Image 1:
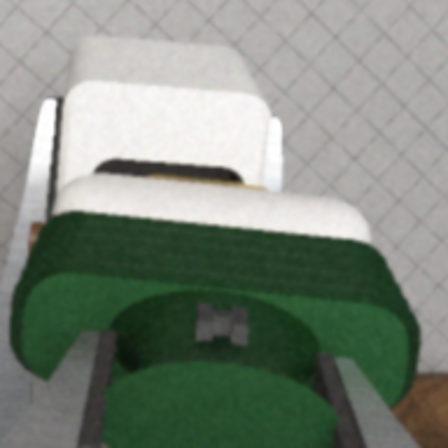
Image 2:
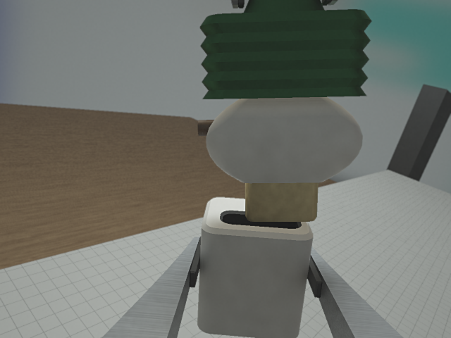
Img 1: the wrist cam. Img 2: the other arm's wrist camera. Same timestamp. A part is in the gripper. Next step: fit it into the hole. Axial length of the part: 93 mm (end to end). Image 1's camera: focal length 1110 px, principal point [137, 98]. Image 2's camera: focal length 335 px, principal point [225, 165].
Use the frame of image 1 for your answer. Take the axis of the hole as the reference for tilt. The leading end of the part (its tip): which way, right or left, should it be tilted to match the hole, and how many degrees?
Left, 3°
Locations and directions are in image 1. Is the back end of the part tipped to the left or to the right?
left
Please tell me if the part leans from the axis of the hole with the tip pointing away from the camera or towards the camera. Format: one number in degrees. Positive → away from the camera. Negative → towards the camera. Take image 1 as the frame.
5
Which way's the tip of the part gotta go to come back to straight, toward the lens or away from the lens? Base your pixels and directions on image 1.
Toward
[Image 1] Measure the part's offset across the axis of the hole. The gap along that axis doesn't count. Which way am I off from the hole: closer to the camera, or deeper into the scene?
Deeper into the scene.
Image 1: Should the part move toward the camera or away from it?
toward
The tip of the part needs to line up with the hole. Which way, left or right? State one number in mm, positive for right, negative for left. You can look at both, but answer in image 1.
-7
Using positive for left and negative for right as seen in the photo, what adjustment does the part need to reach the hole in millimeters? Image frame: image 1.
+7 mm
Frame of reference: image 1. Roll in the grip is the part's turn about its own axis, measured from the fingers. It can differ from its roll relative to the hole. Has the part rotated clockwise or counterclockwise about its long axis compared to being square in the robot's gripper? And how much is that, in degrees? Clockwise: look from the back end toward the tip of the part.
0°
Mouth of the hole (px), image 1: [167, 192]
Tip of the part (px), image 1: [205, 199]
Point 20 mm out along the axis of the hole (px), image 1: [174, 231]
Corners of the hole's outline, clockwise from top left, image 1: [97, 161], [243, 172], [236, 223], [92, 212]
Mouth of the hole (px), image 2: [260, 219]
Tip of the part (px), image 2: [280, 217]
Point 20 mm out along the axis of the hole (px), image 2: [265, 168]
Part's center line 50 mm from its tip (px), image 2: [282, 80]
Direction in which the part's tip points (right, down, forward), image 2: [0.02, 0.98, 0.21]
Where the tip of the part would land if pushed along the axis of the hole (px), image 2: [280, 221]
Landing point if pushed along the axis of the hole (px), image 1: [205, 197]
